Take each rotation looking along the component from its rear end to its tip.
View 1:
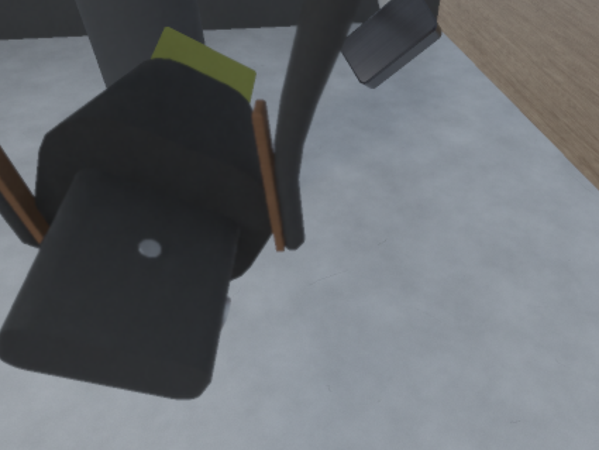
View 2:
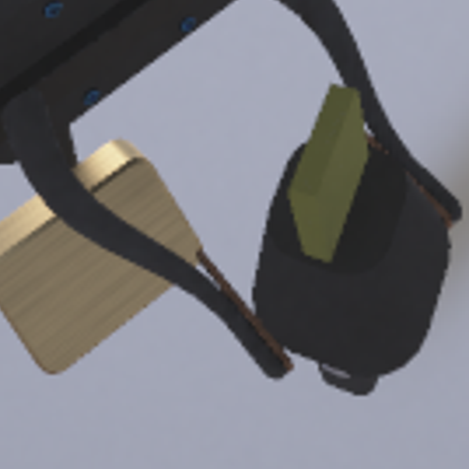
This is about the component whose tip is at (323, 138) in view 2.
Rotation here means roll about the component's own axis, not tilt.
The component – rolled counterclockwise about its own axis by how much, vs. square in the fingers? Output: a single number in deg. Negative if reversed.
-29
